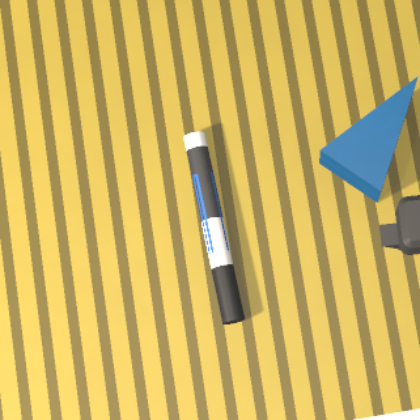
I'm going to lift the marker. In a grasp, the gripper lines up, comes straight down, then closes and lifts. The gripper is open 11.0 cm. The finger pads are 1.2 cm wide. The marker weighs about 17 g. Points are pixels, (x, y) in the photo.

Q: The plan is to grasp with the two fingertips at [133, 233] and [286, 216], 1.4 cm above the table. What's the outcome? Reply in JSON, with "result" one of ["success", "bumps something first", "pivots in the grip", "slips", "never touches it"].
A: {"result": "slips"}
